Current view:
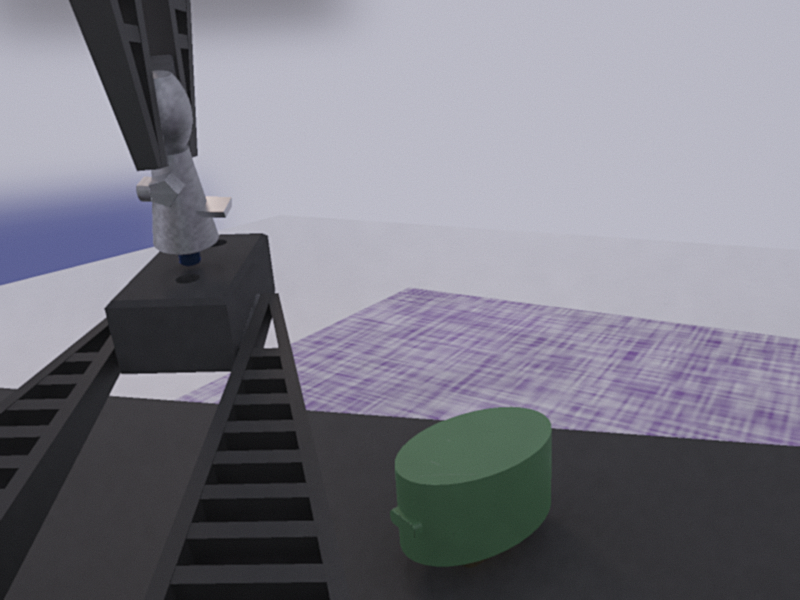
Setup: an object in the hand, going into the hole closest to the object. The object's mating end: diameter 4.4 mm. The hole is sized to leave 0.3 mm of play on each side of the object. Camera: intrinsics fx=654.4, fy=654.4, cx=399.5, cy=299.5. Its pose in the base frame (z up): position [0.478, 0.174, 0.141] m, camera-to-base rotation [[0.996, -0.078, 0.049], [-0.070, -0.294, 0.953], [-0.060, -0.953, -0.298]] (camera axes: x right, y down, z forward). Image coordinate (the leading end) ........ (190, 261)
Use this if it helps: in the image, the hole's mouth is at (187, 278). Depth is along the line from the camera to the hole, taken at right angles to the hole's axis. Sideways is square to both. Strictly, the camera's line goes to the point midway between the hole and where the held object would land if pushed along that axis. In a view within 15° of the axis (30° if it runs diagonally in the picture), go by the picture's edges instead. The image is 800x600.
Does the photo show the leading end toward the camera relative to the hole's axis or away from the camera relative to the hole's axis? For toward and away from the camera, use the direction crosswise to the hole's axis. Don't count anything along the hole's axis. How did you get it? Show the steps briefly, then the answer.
Leading end at (190, 261), hole at (187, 278)
Gap along the axis ≈ 1.3 mm
Pushed straight in, it lands at (191, 266)
Its miss has a component of 11.0 px away from the camera
Scale that way ≈ 1.71 px/mm
Offset = 11.0 / 1.71 = 6.4 mm
So: Away

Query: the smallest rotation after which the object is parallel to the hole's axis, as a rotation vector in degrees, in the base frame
[-9, -3, 0]

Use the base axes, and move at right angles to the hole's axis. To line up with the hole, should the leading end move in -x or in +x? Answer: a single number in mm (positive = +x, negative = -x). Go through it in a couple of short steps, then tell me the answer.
Move right ≈ -1.2 mm, along [0.96, 0.27, 0.03]
Move away from the camera ≈ -6.4 mm, along [-0.27, 0.95, 0.13]
x: -1.2 × 0.96 + -6.4 × -0.27 = 0.6 mm
So: 0.6

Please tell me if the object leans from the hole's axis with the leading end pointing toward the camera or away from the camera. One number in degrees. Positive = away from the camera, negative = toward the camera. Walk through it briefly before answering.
If it were straight, the object would be seen about 70° from end-on
It's seen about 61° from end-on
Its back end leans 70 - 61 = 9° toward the camera, so its leading end points away from the camera
So: 9

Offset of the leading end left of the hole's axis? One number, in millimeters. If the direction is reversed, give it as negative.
-1.2
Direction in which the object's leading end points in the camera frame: [-0.02, 0.83, 0.55]
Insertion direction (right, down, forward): [0.04, 0.90, 0.43]
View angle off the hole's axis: 69 degrees
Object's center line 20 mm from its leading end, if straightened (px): (172, 168)
